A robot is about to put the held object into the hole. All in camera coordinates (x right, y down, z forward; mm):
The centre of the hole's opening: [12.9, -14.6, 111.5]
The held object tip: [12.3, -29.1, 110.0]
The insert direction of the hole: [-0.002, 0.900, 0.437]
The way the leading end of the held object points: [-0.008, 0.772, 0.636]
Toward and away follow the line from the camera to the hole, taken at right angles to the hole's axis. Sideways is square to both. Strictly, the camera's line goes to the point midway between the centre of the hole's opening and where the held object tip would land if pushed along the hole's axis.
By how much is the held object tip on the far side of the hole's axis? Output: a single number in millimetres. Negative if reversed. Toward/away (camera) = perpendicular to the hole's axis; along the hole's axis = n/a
4.9
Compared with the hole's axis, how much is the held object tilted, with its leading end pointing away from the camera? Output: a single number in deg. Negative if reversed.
13.4
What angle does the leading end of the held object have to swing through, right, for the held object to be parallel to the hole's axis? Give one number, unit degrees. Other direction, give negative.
1.9
